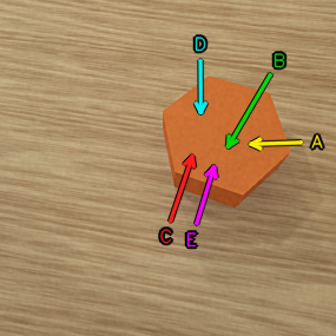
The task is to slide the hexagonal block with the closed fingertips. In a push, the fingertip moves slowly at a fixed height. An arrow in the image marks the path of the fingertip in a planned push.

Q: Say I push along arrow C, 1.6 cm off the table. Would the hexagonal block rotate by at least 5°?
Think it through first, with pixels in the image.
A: The push goes from (170, 220) to (192, 156).
In the image, it goes mostly up.
The center of mass is at (221, 140).
The push's line passes left of the center of mass.
Pushing up, left of the center of mass, turns it clockwise.
Answer: Yes
